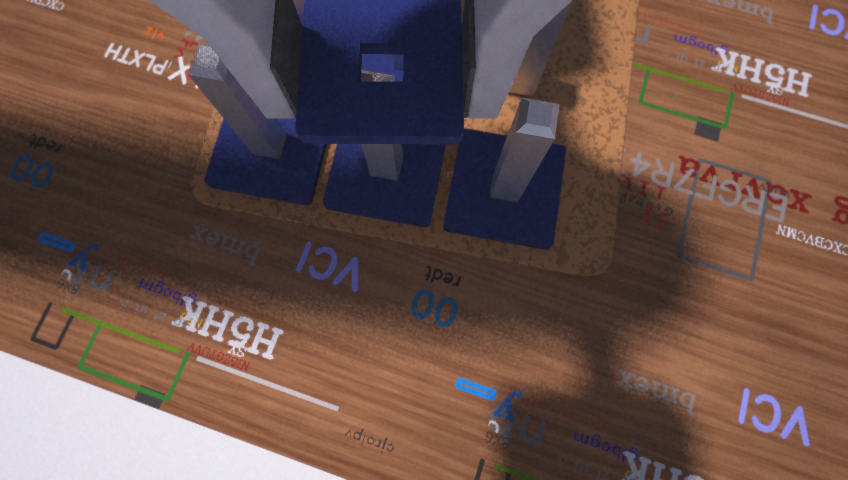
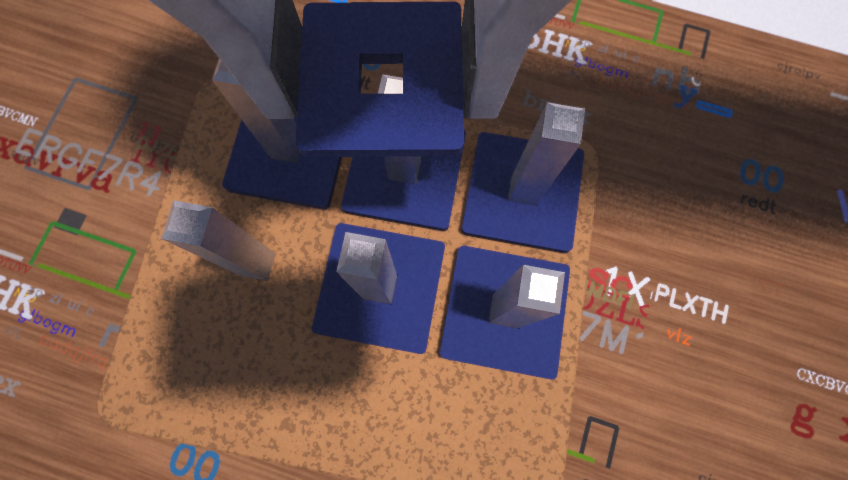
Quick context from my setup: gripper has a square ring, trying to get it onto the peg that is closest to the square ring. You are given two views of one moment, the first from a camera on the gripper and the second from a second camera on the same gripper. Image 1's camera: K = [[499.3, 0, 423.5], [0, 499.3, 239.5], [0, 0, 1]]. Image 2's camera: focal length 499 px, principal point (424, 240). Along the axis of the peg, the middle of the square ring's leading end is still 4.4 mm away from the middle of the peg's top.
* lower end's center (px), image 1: (382, 72)
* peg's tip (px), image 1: (371, 85)
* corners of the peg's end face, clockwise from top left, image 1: (362, 73), (385, 76), (380, 97), (357, 93)
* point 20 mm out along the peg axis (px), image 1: (361, 32)
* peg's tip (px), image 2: (396, 90)
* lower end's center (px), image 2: (382, 83)
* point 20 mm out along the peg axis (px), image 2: (391, 38)
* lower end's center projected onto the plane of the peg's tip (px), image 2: (384, 92)
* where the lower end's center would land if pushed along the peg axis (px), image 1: (384, 82)

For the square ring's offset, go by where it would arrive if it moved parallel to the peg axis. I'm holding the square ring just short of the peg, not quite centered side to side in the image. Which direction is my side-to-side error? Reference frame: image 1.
Rightward.

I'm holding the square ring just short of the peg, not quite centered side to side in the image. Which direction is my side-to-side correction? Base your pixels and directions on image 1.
Leftward.

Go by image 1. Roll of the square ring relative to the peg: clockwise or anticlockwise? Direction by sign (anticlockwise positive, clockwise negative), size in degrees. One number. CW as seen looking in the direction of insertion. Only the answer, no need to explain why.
11

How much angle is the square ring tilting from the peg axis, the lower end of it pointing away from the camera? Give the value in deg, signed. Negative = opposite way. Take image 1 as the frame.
-1
